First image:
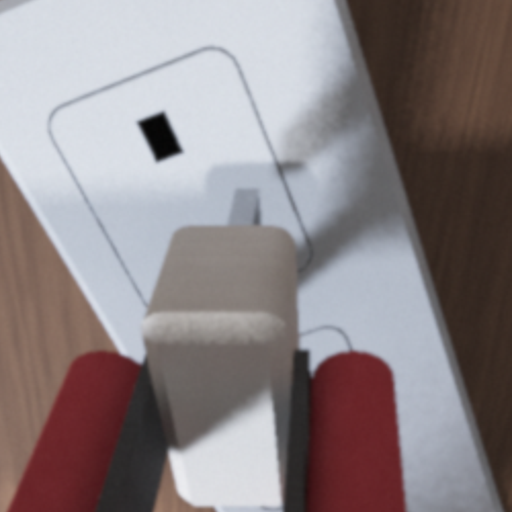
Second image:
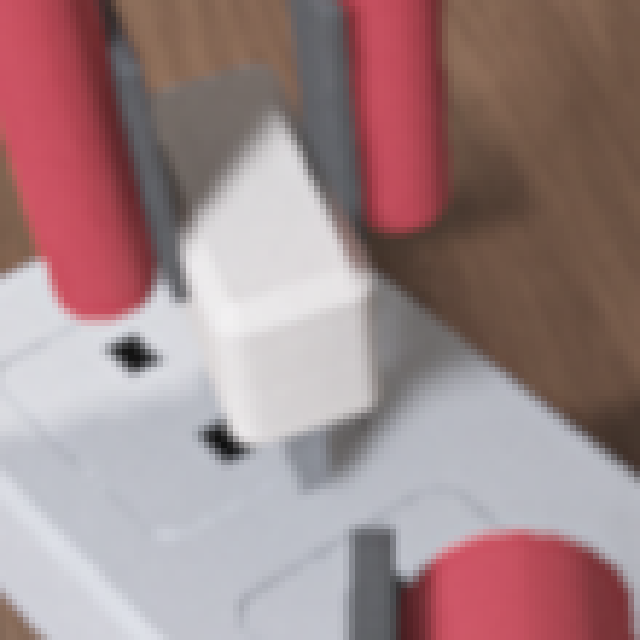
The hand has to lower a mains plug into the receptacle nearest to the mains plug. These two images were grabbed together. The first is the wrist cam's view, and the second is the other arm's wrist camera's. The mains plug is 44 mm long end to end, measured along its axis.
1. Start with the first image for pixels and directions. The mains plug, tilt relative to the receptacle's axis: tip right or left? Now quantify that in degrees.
2 degrees right
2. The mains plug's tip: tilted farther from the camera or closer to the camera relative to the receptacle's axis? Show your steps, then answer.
Tip at (253, 256)
30 mm back along its center line: (236, 365)
If it were straight, that would be at (250, 336)
The difference has a component of 33.3 px farther from the camera
At about 5.76 px/mm, that's 33.3 / 5.76 = 5.8 mm
Its rear end leans asin(5.8 / 30) = 11° that way, so its tip points closer to the camera
Final answer: Closer
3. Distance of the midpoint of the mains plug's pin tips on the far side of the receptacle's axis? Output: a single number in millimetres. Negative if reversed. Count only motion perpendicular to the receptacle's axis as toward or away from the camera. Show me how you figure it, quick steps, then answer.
The first image: tip at (253, 256), receptacle at (188, 195)
The second image: tip at (281, 406), receptacle at (179, 396)
Let g be the gap along the axis, d the offset away from the first image's camera, and s the offset to the right in the first image
s ≈ 13.3 mm
In the first image it looks 6.7 mm out along the axis: 0.33 g + 0.93 d - 0.15 s = 6.7
In the second image it looks -3.1 mm out along the axis: 0.74 g - 0.67 d - 0.04 s = -3.1
Solving: g = 3.8 mm, d = 8.0 mm
Final answer: 8.0
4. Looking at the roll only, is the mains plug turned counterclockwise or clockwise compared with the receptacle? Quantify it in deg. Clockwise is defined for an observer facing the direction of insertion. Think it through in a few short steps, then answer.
Across its tip, its midline runs from (243, 256) to (264, 256)
Matched to the receptacle, that would run from (243, 259) to (263, 253)
So it's rolled about 19° clockwise
Final answer: 19 degrees clockwise
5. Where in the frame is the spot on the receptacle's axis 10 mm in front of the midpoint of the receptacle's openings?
(182, 214)
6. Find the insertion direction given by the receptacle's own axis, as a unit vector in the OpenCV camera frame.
[-0.09, -0.51, 0.86]
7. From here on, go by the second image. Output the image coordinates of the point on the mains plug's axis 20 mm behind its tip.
(265, 310)
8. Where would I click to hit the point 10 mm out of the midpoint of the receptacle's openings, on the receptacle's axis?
(170, 339)
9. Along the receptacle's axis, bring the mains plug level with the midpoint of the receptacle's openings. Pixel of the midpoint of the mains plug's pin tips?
(283, 427)
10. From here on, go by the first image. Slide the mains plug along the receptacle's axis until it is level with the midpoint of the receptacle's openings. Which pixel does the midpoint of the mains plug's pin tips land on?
(254, 249)
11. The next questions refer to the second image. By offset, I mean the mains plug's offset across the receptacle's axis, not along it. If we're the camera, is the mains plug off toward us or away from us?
toward us
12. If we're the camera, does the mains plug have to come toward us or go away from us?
away from us
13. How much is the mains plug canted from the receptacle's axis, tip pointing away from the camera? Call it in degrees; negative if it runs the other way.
11
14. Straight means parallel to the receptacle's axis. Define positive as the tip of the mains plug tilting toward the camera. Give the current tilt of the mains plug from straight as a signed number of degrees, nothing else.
-11
